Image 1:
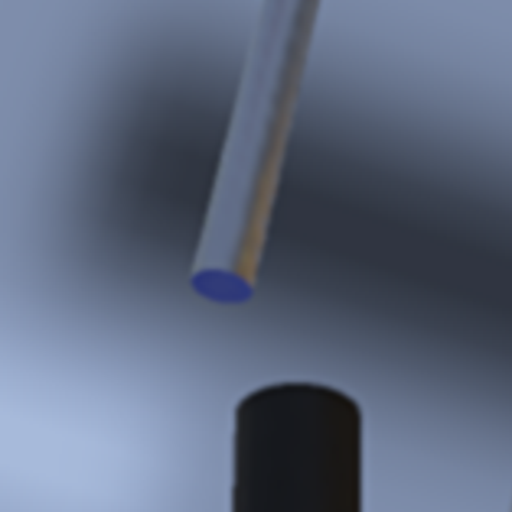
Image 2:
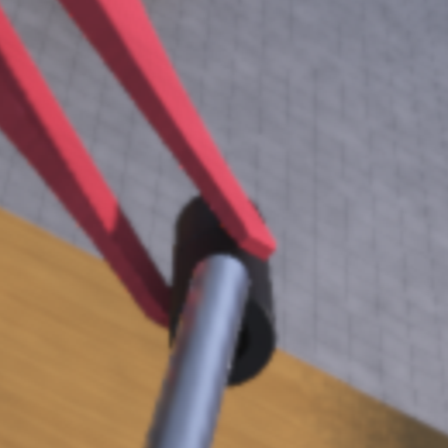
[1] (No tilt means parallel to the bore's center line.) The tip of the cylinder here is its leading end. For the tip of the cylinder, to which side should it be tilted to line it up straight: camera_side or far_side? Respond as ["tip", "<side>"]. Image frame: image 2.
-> ["tip", "far_side"]
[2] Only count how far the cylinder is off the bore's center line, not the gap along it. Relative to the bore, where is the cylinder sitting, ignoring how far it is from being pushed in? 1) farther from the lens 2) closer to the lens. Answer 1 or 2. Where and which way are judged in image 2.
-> 2
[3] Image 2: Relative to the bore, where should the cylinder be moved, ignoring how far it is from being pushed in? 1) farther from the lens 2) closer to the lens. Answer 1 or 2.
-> 1
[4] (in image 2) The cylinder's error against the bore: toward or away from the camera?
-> Toward
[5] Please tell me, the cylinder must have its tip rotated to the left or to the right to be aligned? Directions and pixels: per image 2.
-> To the left.
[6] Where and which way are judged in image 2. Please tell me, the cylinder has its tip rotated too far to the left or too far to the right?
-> Too far to the right.
